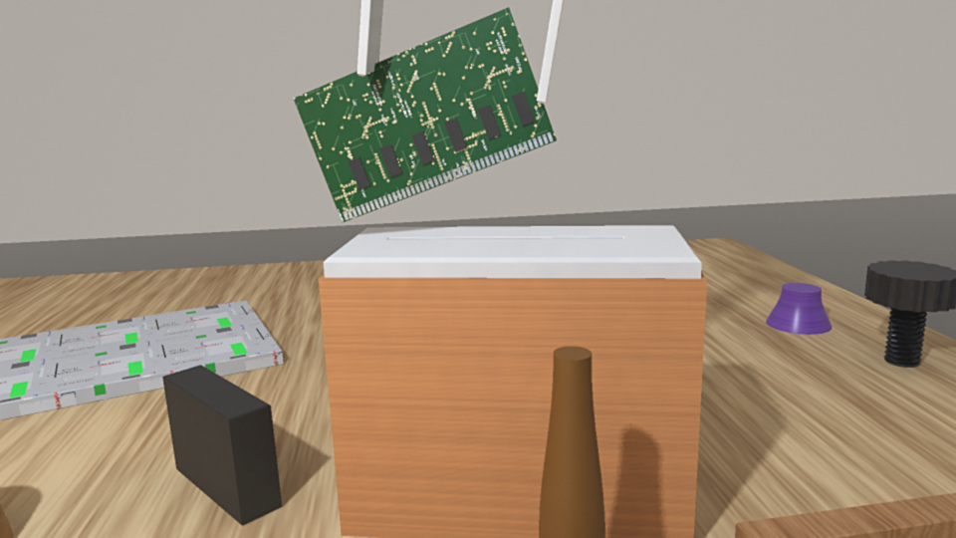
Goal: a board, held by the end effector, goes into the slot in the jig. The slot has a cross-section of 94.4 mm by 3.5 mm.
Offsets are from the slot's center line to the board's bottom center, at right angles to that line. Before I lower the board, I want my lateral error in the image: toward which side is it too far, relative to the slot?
The left.
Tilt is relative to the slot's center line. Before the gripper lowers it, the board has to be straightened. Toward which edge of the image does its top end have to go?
Right
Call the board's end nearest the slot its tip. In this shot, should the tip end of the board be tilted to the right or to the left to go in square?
It should be tilted to the left.
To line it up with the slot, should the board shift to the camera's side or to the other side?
the camera's side
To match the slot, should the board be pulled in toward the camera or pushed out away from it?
Pulled in
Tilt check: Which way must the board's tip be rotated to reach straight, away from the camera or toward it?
The tip must be rotated 8° away from the camera.
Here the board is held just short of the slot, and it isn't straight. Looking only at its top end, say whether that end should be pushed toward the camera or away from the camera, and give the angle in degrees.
Toward the camera, 8°
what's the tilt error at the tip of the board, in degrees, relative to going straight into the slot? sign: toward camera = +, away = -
+8°
